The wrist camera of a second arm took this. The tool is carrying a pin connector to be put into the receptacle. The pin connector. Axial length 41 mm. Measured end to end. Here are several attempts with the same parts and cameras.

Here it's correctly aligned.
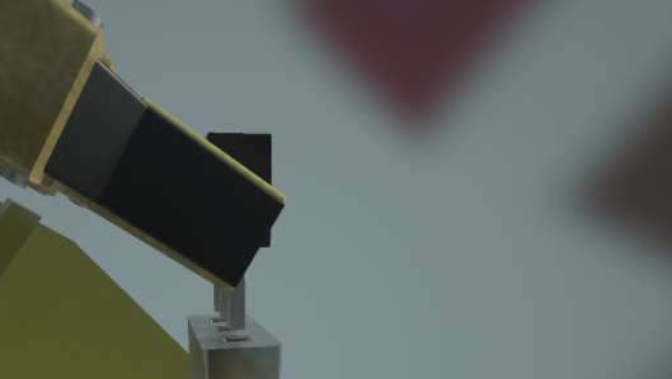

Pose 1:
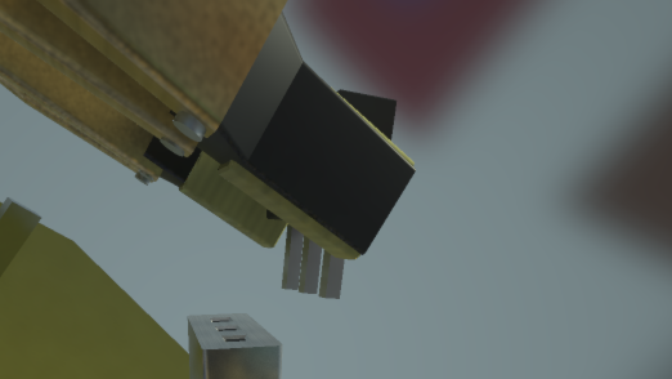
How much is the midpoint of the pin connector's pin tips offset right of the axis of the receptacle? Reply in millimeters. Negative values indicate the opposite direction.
21
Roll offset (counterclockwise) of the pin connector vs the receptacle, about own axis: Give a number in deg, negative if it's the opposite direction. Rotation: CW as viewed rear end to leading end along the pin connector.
5
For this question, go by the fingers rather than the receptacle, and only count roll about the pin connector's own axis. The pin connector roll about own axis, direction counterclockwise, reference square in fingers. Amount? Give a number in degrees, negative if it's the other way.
0
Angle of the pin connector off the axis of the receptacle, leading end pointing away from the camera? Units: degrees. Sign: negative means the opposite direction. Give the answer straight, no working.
-4
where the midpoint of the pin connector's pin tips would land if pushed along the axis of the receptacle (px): (306, 327)

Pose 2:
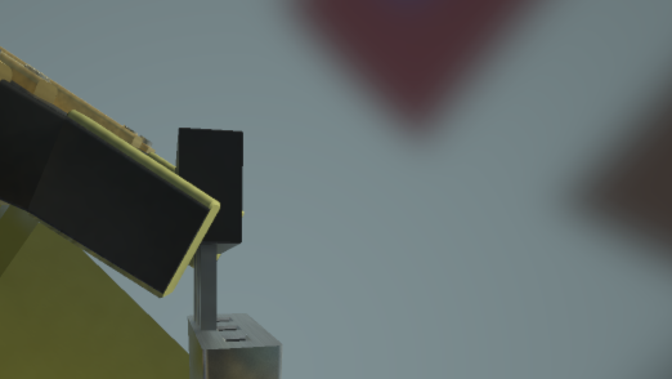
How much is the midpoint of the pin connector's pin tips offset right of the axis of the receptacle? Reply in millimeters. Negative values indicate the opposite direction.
-6
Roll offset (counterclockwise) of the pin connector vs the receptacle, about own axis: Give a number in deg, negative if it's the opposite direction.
-2
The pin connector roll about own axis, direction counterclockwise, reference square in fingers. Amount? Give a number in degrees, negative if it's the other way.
15
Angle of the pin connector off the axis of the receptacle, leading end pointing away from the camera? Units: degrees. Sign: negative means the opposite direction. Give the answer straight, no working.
-6
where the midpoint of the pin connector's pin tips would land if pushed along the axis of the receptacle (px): (204, 331)
